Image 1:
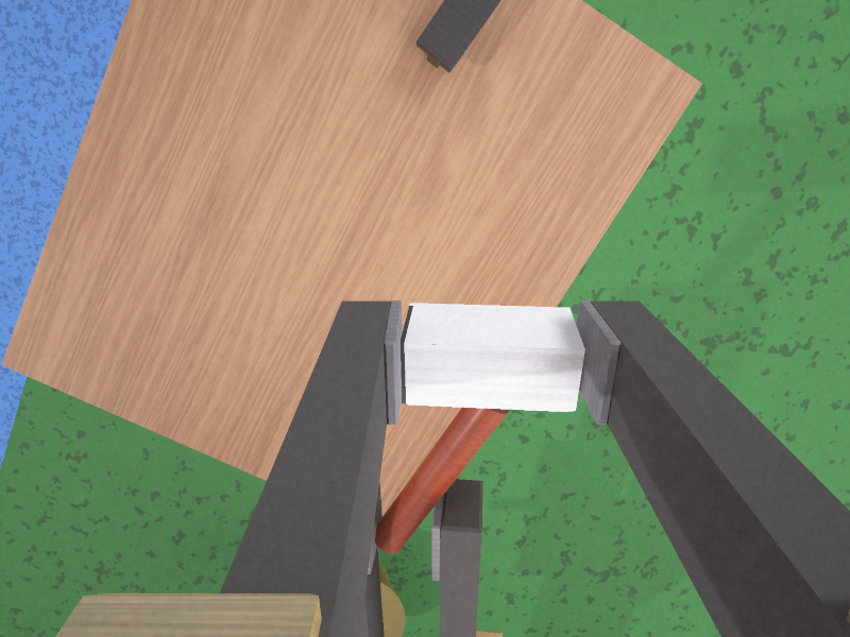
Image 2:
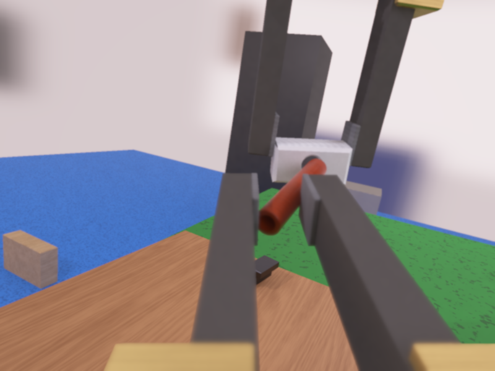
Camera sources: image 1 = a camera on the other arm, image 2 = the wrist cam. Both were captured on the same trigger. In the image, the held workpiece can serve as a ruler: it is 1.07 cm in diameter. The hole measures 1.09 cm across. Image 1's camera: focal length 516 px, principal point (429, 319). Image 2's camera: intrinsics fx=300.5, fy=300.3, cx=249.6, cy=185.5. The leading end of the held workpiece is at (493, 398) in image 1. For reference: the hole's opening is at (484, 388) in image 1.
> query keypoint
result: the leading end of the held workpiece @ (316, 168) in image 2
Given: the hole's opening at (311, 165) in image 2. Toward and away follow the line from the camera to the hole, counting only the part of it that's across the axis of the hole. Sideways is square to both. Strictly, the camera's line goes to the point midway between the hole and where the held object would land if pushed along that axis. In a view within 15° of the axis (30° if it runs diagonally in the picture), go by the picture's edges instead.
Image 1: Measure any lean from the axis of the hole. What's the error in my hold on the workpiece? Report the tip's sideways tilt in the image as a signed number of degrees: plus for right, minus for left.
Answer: 28°
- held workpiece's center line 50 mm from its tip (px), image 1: (409, 509)
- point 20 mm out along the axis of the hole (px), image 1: (481, 447)
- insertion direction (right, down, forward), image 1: [0.00, -0.89, -0.46]
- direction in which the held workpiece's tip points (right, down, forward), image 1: [0.46, -0.76, -0.45]
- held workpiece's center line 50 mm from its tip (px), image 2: (282, 205)
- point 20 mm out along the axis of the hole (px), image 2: (319, 179)
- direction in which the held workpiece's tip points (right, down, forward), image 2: [0.46, -0.36, 0.81]
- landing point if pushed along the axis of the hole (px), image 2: (315, 166)
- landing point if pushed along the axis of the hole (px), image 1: (493, 389)
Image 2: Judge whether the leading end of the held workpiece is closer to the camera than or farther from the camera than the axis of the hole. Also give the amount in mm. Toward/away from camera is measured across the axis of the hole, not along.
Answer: farther, 1.5 mm
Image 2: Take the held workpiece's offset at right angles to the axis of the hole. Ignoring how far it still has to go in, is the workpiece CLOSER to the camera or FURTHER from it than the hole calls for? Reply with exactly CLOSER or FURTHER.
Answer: FURTHER
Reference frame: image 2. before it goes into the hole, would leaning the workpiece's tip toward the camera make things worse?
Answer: no
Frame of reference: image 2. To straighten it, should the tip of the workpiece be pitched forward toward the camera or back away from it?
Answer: The tip should be pitched forward toward the camera.
